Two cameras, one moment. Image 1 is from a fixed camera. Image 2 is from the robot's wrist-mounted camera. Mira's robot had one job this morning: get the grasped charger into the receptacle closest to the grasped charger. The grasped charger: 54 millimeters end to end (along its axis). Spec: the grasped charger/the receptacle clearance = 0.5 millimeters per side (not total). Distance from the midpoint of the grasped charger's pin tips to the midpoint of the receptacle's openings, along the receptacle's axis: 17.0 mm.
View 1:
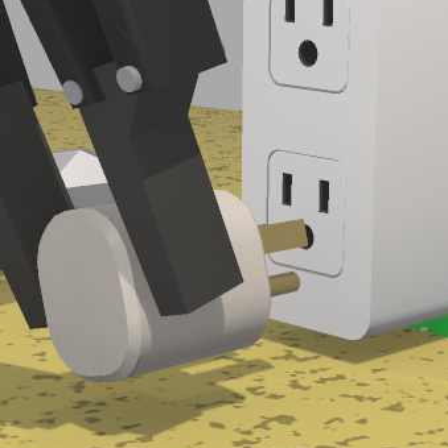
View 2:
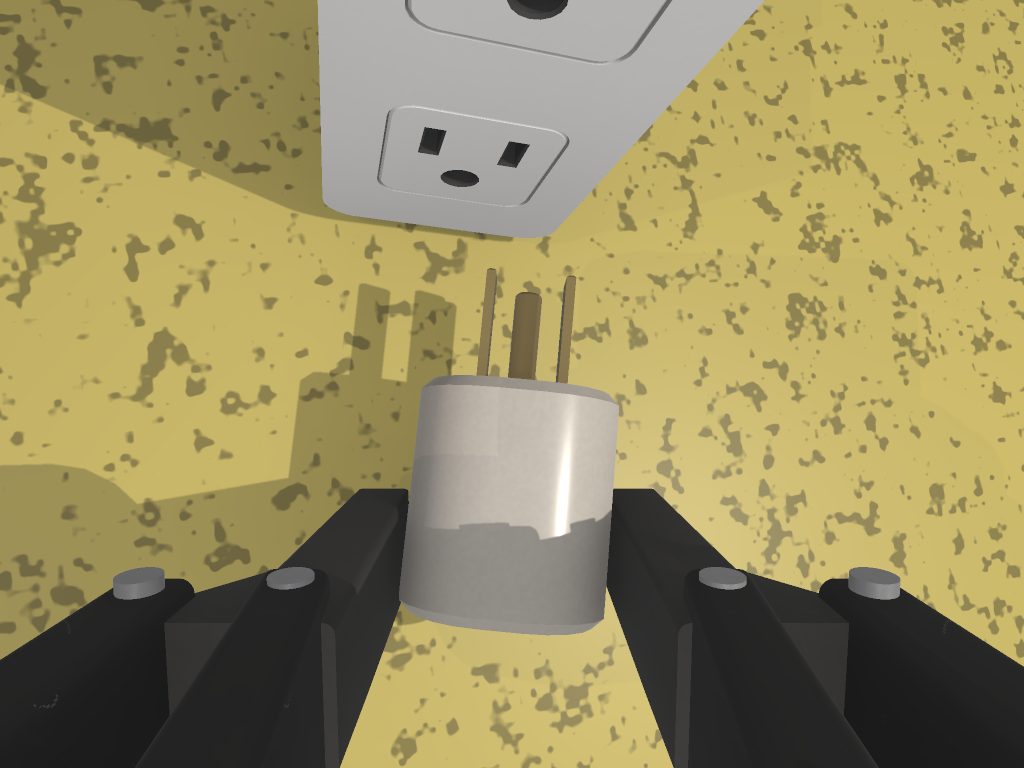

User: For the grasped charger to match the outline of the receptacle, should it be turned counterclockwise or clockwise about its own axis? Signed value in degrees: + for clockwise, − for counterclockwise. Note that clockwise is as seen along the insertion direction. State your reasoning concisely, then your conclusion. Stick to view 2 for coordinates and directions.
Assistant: Across its tip, its midline runs from [488, 281] to [571, 289]
Matched to the receptacle, that would run from [489, 279] to [569, 292]
So it's rolled about 14° counterclockwise
Final answer: 14
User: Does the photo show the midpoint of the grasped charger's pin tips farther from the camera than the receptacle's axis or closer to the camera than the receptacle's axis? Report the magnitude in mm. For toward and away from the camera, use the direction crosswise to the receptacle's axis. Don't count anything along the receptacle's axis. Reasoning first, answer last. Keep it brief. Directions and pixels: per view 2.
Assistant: View 2: tip at [530, 285], receptacle at [466, 163]
View 1: tip at [290, 256], receptacle at [304, 213]
Let g be the gap along the axis, d the offset away from view 2's camera, and s the offset to the right in view 2
s ≈ 11.4 mm
In view 2 it looks 19.0 mm out along the axis: 0.9 g + 0.44 d - 0.02 s = 19.0
In view 1 it looks 9.4 mm across the axis (down is positive): 1.0 d + 0.03 s = 9.4
Solving: g = 16.9 mm, d = 9.1 mm
Final answer: 9.1 mm farther
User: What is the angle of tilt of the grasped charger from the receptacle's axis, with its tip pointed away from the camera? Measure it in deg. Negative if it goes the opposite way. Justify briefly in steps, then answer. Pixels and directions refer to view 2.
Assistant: Tip at [530, 285]
50 mm back along its center line: [502, 586]
If it were straight, that would be at [518, 588]
The difference has a component of 0.6 px farther from the camera
At about 0.93 px/mm, that's 0.6 / 0.93 = 0.6 mm
Its rear end leans asin(0.6 / 50) = 1° that way, so its tip points closer to the camera
Final answer: -1
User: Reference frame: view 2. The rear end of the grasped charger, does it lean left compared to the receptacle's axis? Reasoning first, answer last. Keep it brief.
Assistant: Tip at [530, 285]
50 mm back along its center line: [502, 586]
If it were straight, that would be at [518, 588]
The difference has a component of 15.6 px left
At about 6.23 px/mm, that's 15.6 / 6.23 = 2.5 mm
Its rear end leans asin(2.5 / 50) = 3° that way, so its tip points right
Final answer: yes
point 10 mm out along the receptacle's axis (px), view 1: [274, 218]
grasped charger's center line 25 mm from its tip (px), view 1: [200, 274]
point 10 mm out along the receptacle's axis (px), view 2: [463, 222]
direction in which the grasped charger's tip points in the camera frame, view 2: [0.09, -0.99, 0.13]
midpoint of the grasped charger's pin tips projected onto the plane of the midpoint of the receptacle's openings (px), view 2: [533, 190]
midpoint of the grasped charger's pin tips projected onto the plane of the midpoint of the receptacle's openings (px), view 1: [343, 246]
